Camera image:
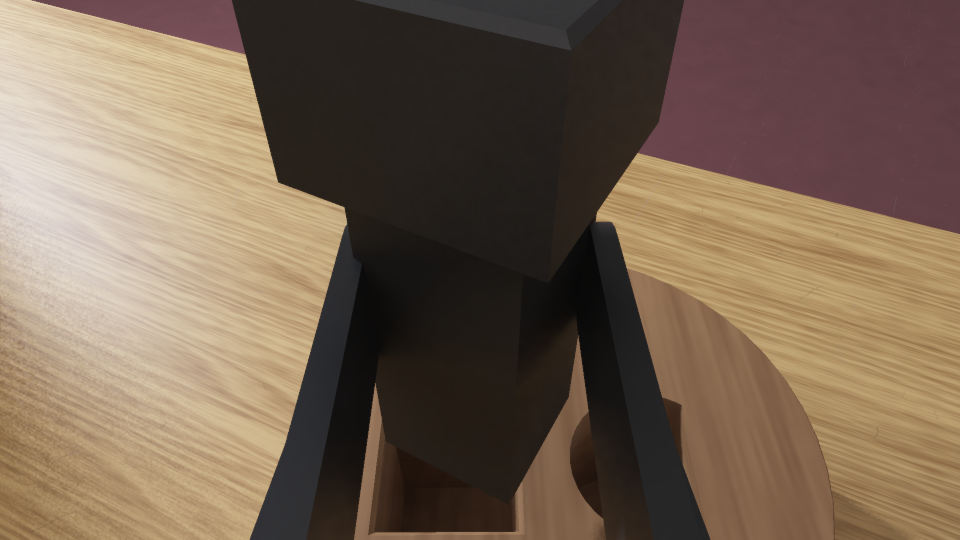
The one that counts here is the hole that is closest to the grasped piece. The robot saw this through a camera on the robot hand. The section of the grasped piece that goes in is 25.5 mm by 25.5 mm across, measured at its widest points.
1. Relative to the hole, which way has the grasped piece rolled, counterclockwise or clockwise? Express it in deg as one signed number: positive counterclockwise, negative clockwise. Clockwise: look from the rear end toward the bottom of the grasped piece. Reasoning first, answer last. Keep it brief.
Across its bottom, its midline runs from [428, 398] to [534, 448]
Matched to the hole, that would run from [419, 422] to [540, 422]
So it's rolled about 29° clockwise
=> -29
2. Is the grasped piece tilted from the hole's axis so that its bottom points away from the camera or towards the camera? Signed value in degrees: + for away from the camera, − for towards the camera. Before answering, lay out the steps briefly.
Bottom at [479, 422]
50 mm back along its center line: [479, 217]
If it were straight, that would be at [474, 226]
The difference has a component of 9.3 px away from the camera
At about 4.8 px/mm, that's 9.3 / 4.8 = 1.9 mm
Its rear end leans asin(1.9 / 50) = 2° that way, so its bottom points towards the camera
=> -2
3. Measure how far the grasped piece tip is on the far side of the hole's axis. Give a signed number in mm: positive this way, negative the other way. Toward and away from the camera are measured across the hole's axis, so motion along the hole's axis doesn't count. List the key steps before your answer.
Bottom at [479, 422], hole at [448, 463]
Gap along the axis ≈ 19.7 mm
Pushed straight in, it lands at [481, 472]
Its miss has a component of 11.5 px towards the camera
Scale that way ≈ 4.32 px/mm
Offset = 11.5 / 4.32 = 2.7 mm
=> -2.7
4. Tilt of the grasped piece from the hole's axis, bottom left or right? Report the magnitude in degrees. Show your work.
Bottom at [479, 422]
50 mm back along its center line: [479, 217]
If it were straight, that would be at [474, 226]
The difference has a component of 6.3 px right
At about 7.23 px/mm, that's 6.3 / 7.23 = 0.9 mm
Its rear end leans asin(0.9 / 50) = 1° that way, so its bottom points left
=> left, 1°
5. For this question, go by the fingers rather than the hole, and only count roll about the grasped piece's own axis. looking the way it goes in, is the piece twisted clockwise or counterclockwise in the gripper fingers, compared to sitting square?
clockwise
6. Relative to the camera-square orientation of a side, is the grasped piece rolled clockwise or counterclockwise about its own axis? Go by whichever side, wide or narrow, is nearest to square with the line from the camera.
clockwise
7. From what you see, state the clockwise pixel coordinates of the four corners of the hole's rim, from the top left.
[387, 405], [514, 404], [519, 529], [373, 530]
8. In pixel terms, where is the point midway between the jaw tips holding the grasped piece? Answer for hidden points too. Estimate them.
[479, 246]
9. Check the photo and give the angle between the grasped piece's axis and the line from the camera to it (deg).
34°
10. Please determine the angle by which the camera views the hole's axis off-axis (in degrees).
28°
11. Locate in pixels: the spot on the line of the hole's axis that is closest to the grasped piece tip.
[443, 412]
